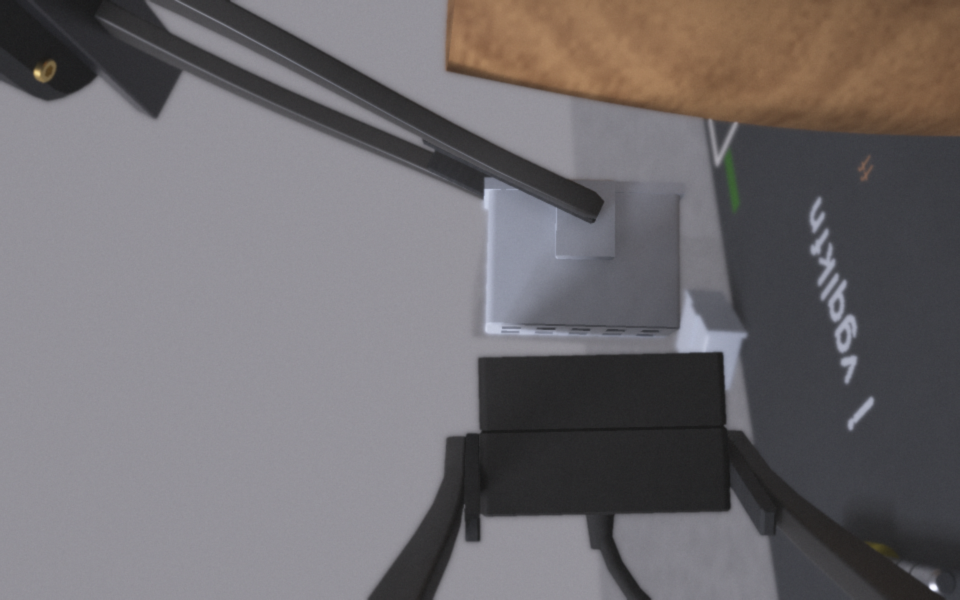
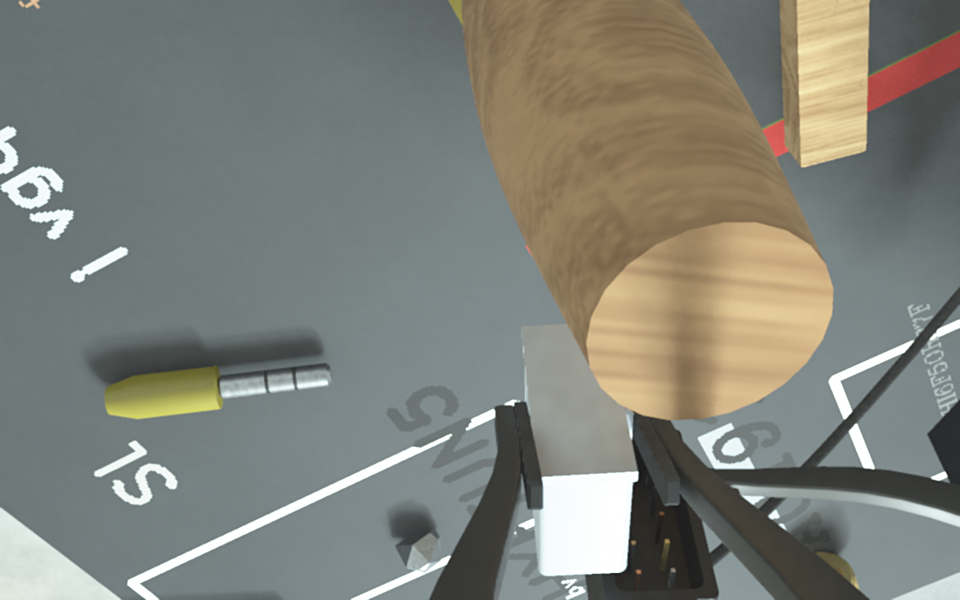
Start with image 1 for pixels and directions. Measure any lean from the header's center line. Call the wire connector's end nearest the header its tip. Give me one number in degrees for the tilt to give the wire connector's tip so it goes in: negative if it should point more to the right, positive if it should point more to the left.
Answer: -2°

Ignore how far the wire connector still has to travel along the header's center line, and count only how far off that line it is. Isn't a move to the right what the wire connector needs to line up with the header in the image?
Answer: Yes

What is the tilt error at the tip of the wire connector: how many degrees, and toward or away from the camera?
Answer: 2° toward the camera

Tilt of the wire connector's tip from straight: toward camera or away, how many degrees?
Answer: Toward, 2°

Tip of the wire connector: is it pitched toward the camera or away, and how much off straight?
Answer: Toward, 2°

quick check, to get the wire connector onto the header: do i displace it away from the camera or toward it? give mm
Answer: toward the camera, 13.4 mm
